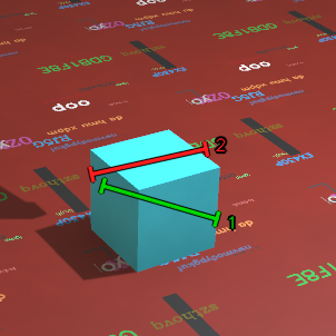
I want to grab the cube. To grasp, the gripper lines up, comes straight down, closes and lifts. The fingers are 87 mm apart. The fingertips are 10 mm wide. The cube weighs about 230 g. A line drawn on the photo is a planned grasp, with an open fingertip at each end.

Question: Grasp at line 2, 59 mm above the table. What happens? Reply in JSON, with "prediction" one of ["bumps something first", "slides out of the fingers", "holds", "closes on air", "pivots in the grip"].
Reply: {"prediction": "holds"}
